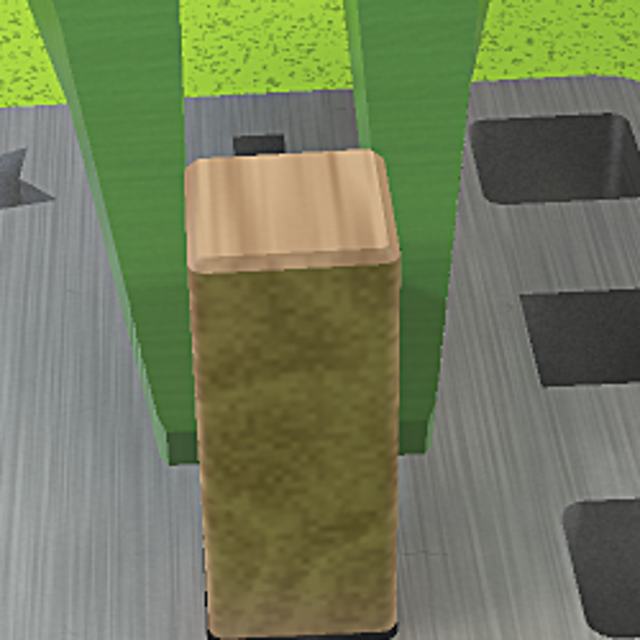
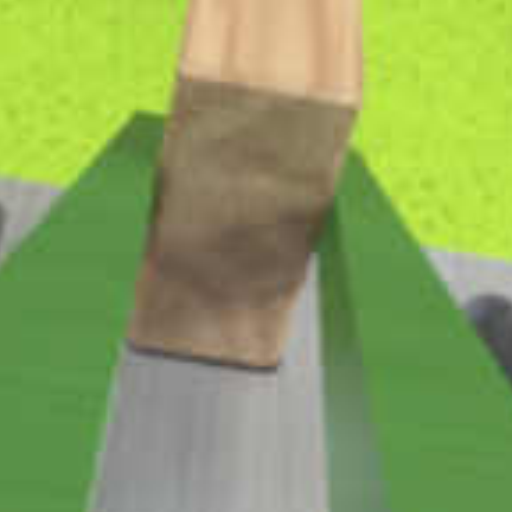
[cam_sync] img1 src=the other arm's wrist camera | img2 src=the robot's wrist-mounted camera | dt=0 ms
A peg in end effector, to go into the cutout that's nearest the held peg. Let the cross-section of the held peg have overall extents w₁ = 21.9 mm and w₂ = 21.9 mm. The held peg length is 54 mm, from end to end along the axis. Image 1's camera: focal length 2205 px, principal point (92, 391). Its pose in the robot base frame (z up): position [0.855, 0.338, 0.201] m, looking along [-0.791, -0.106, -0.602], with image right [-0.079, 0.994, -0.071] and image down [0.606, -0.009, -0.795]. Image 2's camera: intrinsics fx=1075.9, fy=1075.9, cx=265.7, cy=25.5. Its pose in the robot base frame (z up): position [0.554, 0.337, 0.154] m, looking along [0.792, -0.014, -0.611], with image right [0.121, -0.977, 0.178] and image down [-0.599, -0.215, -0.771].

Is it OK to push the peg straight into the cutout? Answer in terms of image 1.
Yes. It's lined up and straight, so push it straight in.
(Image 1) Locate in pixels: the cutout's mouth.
(297, 580)
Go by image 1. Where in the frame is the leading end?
(298, 579)
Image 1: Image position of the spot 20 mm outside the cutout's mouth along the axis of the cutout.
(294, 451)
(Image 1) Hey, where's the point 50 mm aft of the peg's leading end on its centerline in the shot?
(289, 231)
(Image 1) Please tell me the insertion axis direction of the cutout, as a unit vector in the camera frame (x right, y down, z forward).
[0.07, 0.80, 0.60]
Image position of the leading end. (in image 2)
(209, 298)
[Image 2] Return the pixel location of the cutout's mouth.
(209, 300)
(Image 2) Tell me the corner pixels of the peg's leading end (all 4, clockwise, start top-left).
(154, 238), (276, 258), (269, 364), (135, 343)
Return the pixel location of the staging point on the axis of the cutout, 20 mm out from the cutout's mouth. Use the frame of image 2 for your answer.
(230, 211)
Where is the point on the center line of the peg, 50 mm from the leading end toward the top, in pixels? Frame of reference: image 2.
(271, 47)
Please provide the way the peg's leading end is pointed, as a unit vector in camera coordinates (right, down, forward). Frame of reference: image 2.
[-0.18, 0.77, 0.61]
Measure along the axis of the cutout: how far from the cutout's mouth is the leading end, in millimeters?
0.2 mm
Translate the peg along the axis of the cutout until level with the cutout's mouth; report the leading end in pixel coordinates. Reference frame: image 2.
(209, 299)
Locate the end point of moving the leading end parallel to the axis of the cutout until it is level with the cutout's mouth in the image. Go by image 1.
(298, 580)
